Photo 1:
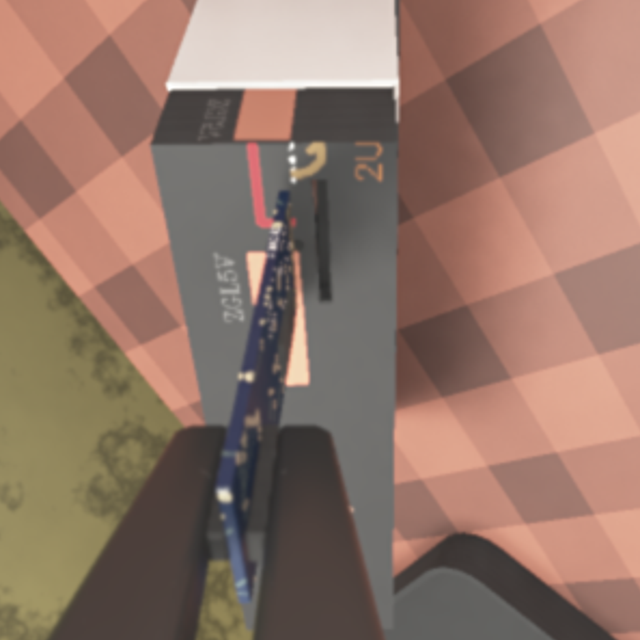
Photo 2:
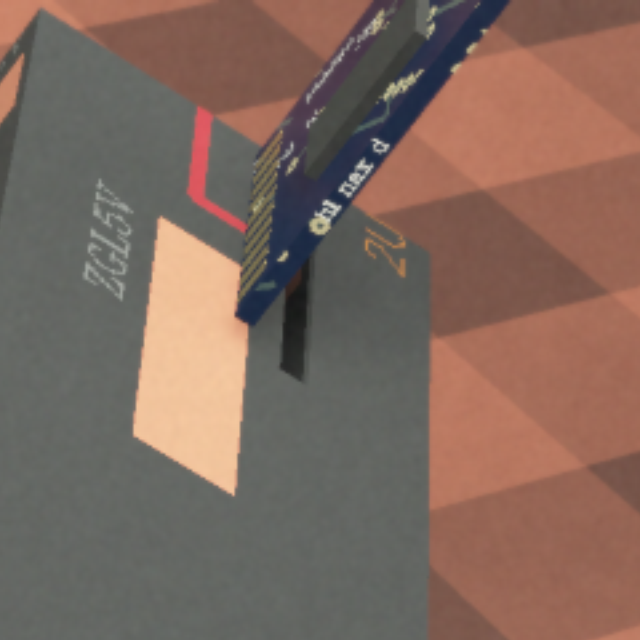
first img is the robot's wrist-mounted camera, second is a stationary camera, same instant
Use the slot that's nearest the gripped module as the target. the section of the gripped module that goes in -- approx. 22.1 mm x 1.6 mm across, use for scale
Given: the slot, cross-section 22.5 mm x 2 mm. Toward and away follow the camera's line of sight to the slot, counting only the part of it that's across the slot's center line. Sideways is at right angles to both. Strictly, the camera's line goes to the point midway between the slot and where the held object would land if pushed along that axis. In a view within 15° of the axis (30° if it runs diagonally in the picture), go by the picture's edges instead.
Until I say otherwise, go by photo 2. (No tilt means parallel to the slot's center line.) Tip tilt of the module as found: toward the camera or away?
As found, the tip is tilted 2° away from the camera.
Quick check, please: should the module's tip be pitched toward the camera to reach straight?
Yes
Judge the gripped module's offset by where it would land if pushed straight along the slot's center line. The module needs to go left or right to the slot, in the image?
Right
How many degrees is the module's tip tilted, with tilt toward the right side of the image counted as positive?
2°
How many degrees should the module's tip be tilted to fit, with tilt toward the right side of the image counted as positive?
-2°
